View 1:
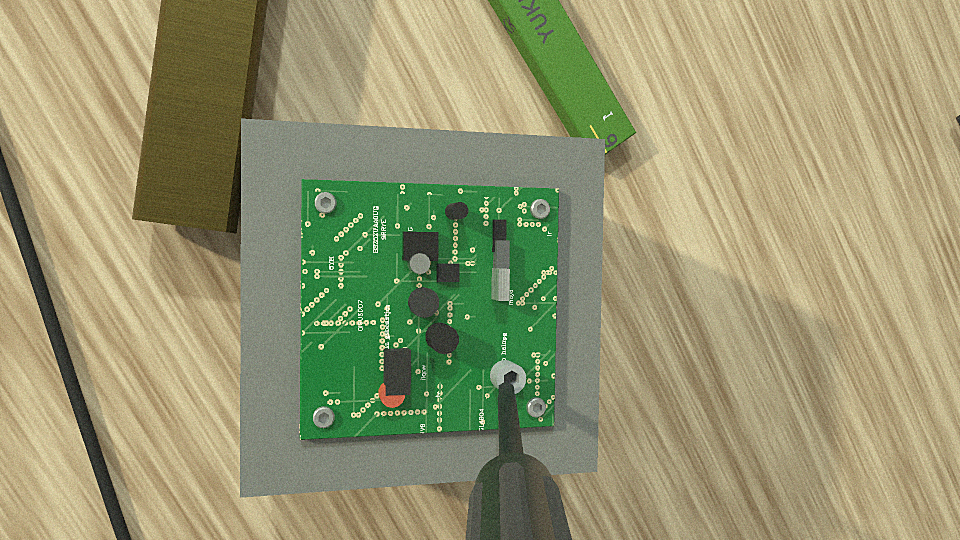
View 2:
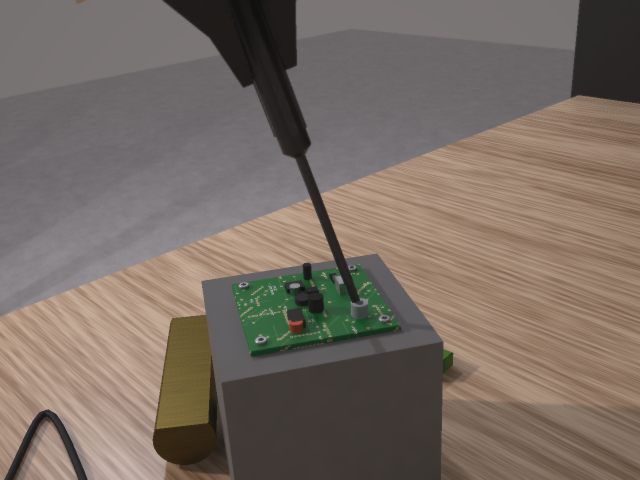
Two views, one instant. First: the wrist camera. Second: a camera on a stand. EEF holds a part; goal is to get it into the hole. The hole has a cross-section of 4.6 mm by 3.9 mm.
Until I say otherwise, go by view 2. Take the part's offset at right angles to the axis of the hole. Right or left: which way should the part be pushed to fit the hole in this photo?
It should be pushed to the right.

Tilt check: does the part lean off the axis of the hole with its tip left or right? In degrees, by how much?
16 degrees right

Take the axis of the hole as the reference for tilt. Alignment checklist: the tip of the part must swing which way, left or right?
left

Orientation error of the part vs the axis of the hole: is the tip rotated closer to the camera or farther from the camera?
farther

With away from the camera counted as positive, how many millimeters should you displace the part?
2.5 mm

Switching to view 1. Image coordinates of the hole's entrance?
(511, 379)

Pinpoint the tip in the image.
(506, 389)

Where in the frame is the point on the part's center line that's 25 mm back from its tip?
(508, 412)

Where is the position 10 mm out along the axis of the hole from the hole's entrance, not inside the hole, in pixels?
(524, 386)

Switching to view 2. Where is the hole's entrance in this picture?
(359, 302)

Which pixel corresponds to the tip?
(355, 300)

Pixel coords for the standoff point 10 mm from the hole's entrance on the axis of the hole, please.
(358, 282)

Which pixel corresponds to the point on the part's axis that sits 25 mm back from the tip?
(337, 253)

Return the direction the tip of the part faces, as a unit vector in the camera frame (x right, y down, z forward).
[0.33, 0.83, 0.45]

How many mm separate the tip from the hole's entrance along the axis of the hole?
2.4 mm

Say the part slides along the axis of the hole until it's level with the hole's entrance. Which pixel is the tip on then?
(356, 305)

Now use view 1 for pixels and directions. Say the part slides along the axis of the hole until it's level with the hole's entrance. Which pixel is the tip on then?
(503, 387)

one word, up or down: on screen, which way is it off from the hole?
down
